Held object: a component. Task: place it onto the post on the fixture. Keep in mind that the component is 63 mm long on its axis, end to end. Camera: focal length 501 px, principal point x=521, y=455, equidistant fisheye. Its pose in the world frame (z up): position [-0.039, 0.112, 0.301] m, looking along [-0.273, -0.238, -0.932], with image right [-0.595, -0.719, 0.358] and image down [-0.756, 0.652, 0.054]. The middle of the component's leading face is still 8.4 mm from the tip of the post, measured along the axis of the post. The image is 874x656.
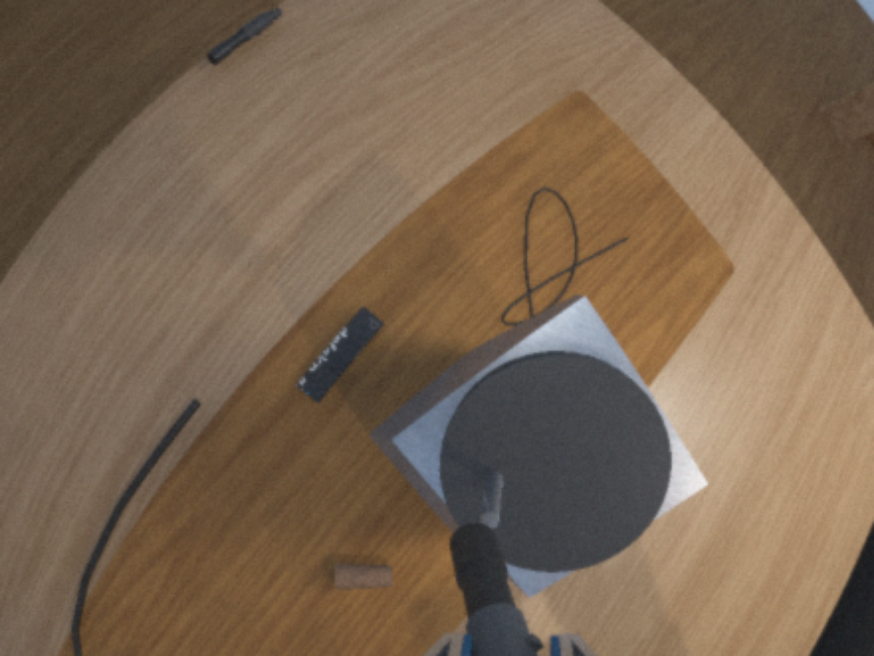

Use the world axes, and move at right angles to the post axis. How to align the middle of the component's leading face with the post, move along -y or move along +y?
-y

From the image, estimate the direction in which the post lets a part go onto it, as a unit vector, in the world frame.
[0.00, -0.45, -0.90]

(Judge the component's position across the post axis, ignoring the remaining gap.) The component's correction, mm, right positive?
3.5 mm

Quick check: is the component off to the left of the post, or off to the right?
It's off to the left.

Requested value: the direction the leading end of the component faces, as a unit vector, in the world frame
[0.24, -0.33, -0.91]

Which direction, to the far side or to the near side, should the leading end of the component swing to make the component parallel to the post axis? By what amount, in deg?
far side, 5.4°

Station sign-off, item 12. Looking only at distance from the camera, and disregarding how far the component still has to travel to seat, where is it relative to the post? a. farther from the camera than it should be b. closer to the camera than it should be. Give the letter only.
a

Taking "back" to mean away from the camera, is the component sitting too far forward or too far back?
too far back

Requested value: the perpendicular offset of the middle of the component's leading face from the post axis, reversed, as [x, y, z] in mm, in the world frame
[-0.8, -3.8, 1.9]

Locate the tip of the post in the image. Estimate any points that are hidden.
x=489, y=520

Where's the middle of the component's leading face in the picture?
x=473, y=541

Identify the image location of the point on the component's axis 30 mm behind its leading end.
x=495, y=625

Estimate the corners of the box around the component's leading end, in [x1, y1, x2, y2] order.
[449, 522, 496, 560]

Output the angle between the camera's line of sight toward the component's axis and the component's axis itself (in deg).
37.8°

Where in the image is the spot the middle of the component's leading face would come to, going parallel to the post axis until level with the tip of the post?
x=475, y=526
